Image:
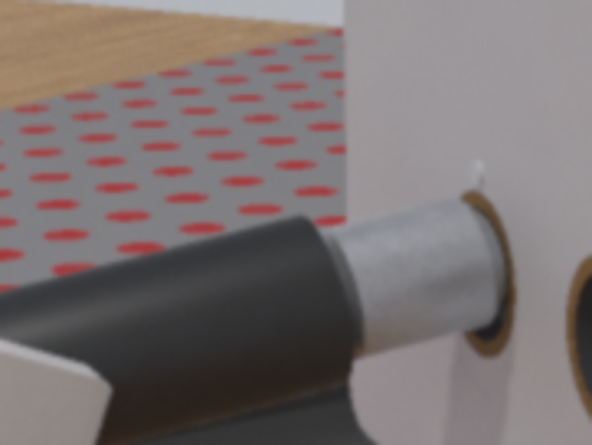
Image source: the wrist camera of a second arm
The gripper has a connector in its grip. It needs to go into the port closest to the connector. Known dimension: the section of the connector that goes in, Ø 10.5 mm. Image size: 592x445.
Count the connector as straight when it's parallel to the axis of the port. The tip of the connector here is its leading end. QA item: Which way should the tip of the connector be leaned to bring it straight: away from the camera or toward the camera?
The tip should be leaned 3° away from the camera.
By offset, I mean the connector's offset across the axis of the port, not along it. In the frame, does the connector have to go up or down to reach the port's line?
It has to go down in the frame.
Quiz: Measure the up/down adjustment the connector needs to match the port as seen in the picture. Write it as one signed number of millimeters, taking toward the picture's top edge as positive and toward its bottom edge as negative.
-1.4 mm
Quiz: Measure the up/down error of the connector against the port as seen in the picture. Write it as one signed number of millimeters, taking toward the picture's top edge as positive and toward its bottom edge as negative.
+1.4 mm
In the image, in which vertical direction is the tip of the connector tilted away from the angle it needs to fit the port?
Up
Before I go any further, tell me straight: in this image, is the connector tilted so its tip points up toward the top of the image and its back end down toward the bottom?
Yes
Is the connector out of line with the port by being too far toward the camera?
Yes
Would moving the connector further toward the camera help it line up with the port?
No
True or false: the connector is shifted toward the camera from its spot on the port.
True
